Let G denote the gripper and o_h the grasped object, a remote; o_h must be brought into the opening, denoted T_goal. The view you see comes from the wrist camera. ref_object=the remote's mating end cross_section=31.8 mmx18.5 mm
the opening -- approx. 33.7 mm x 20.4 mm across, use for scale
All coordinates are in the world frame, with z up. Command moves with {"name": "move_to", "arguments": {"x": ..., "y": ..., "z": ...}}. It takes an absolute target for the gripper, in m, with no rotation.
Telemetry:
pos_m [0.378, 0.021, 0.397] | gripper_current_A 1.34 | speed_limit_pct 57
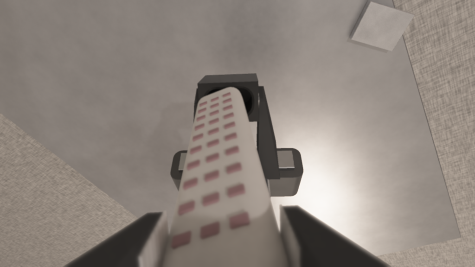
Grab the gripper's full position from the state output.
[0.378, 0.021, 0.397]
